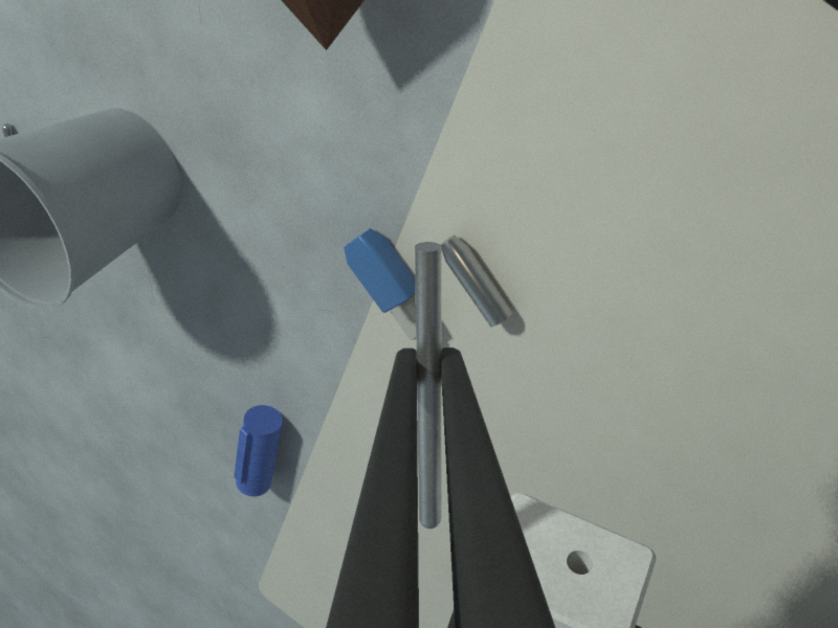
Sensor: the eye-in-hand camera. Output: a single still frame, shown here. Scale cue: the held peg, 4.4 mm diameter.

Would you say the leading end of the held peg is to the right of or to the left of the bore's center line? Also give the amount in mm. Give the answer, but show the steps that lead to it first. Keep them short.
Tip at (430, 525), bore at (579, 562)
Gap along the axis ≈ 12.0 mm
Pushed straight in, it lands at (428, 555)
Its miss has a component of 149.9 px to the left
Scale that way ≈ 4.91 px/mm
Offset = 149.9 / 4.91 = 30.5 mm
=> 30.5 mm left
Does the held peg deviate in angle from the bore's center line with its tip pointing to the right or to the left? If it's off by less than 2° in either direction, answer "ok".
Right
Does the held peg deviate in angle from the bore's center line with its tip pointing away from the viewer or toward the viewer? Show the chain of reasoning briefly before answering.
Tip at (430, 525)
50 mm back along its center line: (428, 294)
If it were straight, that would be at (440, 359)
The difference has a component of 75.1 px away from the viewer
At about 4.61 px/mm, that's 75.1 / 4.61 = 16.3 mm
Its tail end leans asin(16.3 / 50) = 19° that way, so its tip points toward the viewer
=> Toward
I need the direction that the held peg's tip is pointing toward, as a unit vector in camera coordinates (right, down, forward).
[0.01, 0.90, 0.44]
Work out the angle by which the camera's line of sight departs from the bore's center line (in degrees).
29
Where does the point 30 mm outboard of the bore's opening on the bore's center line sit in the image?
(606, 483)
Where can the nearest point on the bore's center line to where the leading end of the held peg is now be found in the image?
(589, 533)
